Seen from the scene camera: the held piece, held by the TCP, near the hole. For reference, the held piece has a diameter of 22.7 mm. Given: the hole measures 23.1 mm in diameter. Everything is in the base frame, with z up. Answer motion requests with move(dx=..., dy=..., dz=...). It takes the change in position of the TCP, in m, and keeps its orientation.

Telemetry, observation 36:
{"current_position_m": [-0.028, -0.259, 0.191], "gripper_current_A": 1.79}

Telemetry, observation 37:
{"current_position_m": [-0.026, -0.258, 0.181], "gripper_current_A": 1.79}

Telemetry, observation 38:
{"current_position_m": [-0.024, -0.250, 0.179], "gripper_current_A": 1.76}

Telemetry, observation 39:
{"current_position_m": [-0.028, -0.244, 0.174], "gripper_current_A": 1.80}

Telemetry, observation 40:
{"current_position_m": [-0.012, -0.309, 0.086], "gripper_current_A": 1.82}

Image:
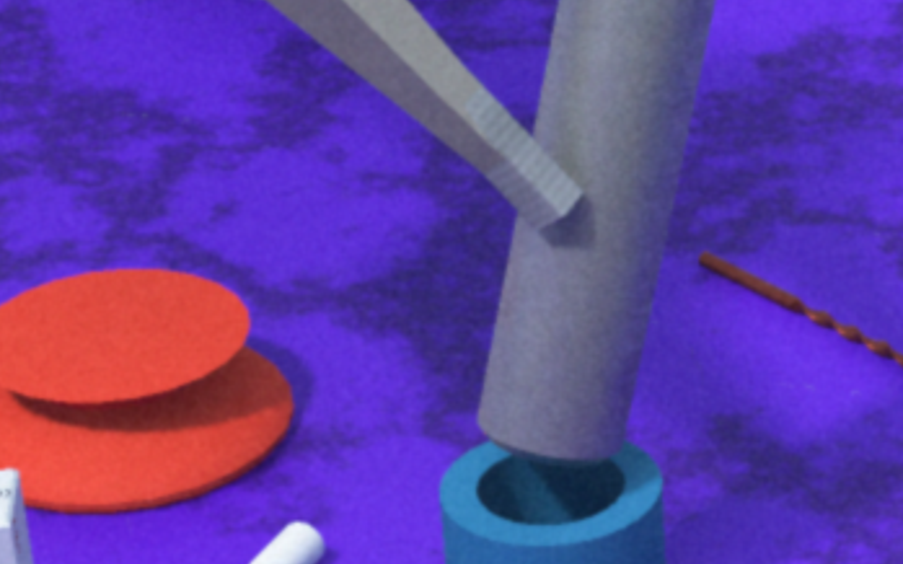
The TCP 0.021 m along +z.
move(dx=0.000, dy=0.000, dz=0.021)

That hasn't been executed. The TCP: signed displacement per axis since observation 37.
[0.014, -0.051, -0.095]

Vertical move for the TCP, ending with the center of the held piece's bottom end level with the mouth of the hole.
move(dx=0.000, dy=0.000, dz=-0.008)
